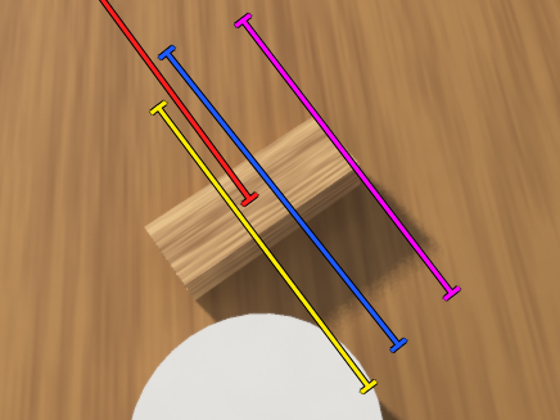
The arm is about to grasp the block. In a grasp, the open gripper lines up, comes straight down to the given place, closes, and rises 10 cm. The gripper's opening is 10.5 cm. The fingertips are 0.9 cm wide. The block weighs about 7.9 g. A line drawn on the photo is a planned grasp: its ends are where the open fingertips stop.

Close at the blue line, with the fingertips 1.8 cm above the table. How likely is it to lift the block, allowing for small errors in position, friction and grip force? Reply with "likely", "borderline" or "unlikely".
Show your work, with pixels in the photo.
Open fingertips: [166, 52] and [398, 345]
Way in: clear.
Between the pads: nothing. They close 0.6 cm short of it.
Answer: unlikely
